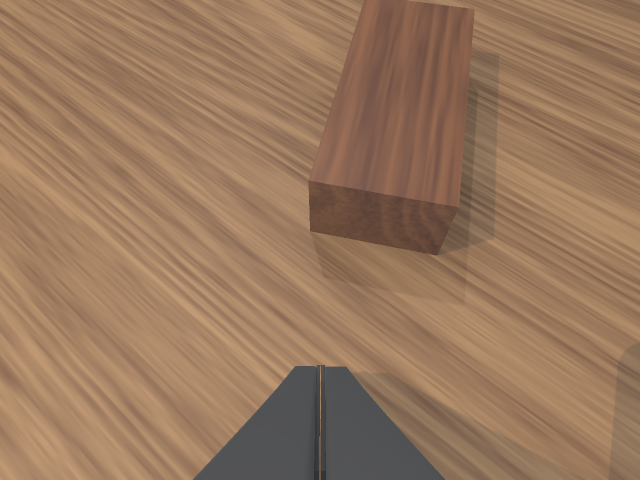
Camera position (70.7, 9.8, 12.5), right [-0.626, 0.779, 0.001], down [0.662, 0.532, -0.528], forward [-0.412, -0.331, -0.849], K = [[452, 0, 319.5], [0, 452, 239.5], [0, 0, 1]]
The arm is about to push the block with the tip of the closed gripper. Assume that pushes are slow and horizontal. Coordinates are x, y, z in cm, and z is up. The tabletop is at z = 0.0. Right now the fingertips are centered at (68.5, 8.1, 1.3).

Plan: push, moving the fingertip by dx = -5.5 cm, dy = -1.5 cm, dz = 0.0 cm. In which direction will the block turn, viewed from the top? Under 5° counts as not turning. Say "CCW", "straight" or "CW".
straight
